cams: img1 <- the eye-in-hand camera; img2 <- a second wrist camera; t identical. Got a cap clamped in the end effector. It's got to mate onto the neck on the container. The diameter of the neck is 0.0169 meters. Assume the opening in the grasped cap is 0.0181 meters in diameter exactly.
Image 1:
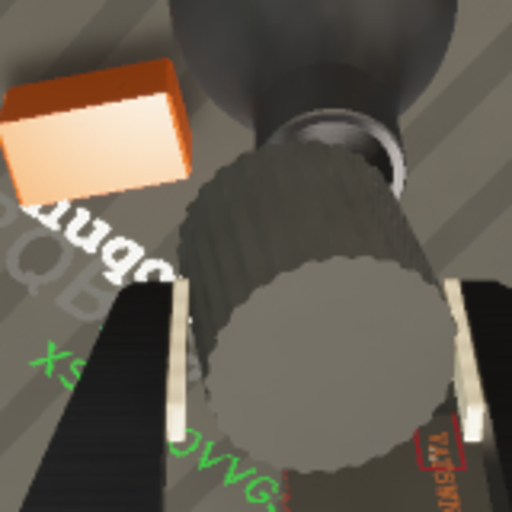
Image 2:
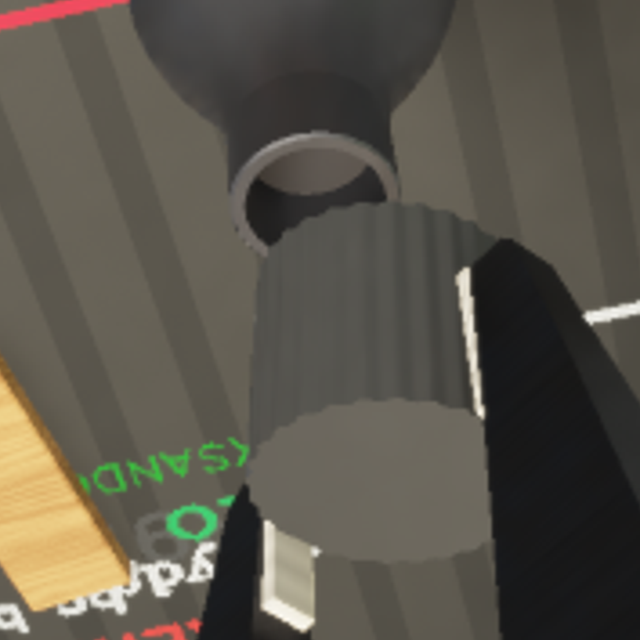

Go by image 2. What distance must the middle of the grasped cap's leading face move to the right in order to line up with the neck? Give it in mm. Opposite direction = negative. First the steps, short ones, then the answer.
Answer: Leading end at [386, 287], neck at [315, 204]
Gap along the axis ≈ 14.3 mm
Pushed straight on, it lands at [369, 182]
Its miss has a component of 56.4 px to the right
Scale that way ≈ 10.33 px/mm
Offset = 56.4 / 10.33 = 5.5 mm
Final answer: -5.5

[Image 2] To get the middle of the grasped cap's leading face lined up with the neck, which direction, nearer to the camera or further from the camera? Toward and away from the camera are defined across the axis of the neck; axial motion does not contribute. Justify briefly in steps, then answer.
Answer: Image 2: leading end at [386, 287], neck at [315, 204]
Image 1: leading end at [289, 239], neck at [331, 176]
Let g be the gap along the axis, d the offset away from image 2's camera, and s the offset to the right in image 2
s ≈ 5.5 mm
In image 2 it looks 7.7 mm out along the axis: 0.65 g + 0.76 d - 0.02 s = 7.7
In image 1 it looks 5.7 mm out along the axis: 0.58 g - 0.5 d - 0.64 s = 5.7
Solving: g = 14.2 mm, d = -1.9 mm
Final answer: Further

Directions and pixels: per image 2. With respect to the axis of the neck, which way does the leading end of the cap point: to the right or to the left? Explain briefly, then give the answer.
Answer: Leading end at [386, 287]
10 mm back along its center line: [388, 387]
If it were straight, that would be at [399, 374]
The difference has a component of 11.8 px to the left
At about 12.12 px/mm, that's 11.8 / 12.12 = 1.0 mm
Its back end leans asin(1.0 / 10) = 6° that way, so its leading end points to the right
Final answer: Right

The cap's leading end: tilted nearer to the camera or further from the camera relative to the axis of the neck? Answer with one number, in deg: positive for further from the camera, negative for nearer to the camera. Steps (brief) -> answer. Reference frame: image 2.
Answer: If it were straight, the cap would be seen about 44° from end-on
It's seen about 52° from end-on
Its back end leans 52 - 44 = 8° further from the camera, so its leading end points nearer to the camera
Final answer: -8

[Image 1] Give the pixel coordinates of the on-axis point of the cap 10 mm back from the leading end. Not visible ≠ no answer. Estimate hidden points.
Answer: [312, 302]

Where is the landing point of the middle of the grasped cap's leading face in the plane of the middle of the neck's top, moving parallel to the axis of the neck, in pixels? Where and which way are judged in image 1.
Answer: [285, 156]
